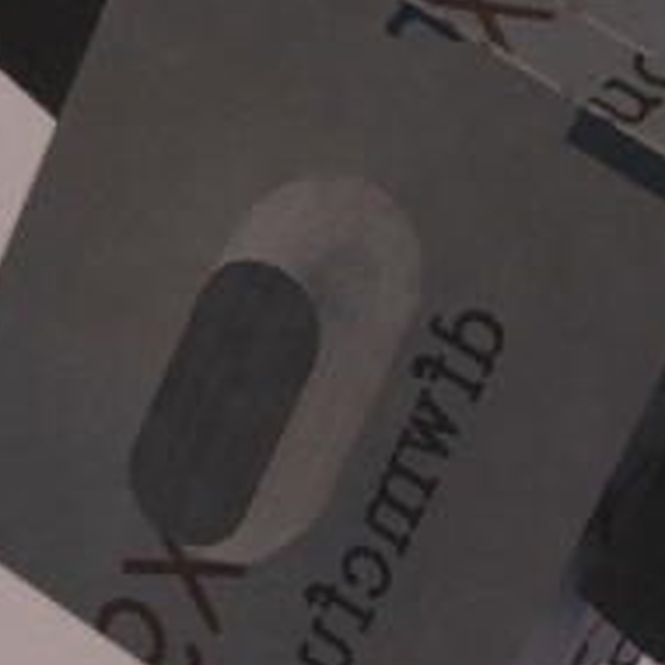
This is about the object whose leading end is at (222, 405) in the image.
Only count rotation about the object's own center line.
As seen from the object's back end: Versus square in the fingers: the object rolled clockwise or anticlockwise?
Clockwise
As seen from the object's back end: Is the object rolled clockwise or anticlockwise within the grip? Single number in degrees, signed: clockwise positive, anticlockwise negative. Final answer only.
+11
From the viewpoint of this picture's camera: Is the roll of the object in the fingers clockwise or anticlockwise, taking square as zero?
Anticlockwise
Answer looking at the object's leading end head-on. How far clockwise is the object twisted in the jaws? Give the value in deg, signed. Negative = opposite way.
-11
